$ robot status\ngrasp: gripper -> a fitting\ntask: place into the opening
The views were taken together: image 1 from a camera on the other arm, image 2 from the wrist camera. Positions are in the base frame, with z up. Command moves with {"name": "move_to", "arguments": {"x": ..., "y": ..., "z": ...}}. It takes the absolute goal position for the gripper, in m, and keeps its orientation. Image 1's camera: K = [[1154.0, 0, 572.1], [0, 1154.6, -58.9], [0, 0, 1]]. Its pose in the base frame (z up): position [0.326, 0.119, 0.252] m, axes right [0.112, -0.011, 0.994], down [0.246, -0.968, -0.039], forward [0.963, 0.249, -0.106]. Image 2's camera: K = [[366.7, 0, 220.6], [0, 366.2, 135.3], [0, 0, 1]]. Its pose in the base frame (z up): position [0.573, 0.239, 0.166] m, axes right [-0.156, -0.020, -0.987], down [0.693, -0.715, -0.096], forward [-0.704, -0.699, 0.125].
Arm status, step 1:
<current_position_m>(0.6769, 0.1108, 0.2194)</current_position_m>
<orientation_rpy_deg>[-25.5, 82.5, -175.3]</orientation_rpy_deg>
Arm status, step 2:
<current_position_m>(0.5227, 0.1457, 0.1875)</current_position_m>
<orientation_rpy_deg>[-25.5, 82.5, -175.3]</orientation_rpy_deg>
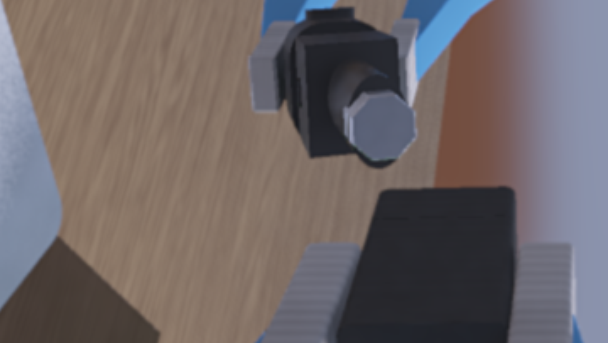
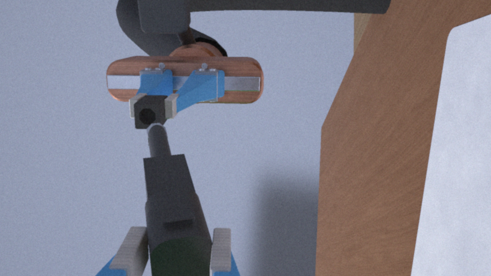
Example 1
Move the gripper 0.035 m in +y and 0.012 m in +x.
{"name": "move_to", "arguments": {"x": 0.5347, "y": 0.1807, "z": 0.1875}}
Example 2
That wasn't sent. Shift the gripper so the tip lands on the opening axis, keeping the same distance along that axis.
{"name": "move_to", "arguments": {"x": 0.5243, "y": 0.1452, "z": 0.1976}}
